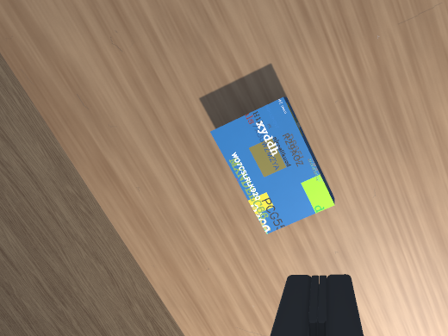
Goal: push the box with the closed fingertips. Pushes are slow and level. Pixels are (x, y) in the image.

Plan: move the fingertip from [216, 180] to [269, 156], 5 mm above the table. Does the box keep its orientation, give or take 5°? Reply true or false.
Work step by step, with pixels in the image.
In the image, it goes mostly right.
The center of mass is at [276, 166].
The push's line passes above the center of mass.
Pushing right, above the center of mass, turns it clockwise.
Answer: false
